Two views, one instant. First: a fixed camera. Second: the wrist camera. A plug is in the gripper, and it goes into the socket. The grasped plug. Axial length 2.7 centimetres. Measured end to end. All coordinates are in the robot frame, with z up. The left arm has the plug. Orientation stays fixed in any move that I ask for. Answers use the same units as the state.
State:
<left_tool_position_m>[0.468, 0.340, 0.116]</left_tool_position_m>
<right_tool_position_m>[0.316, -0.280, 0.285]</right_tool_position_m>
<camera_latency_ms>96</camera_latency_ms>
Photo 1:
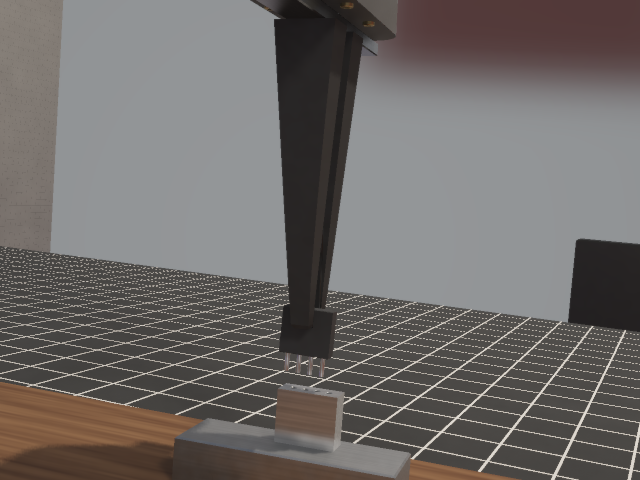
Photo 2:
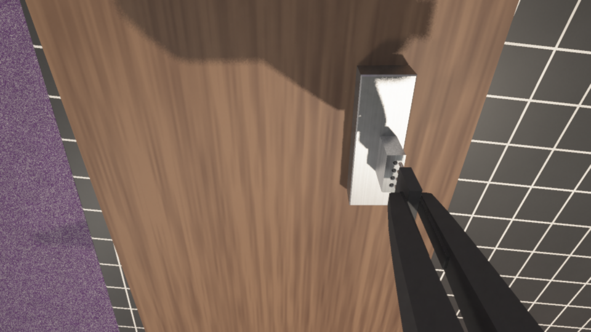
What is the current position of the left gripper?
[0.468, 0.340, 0.116]
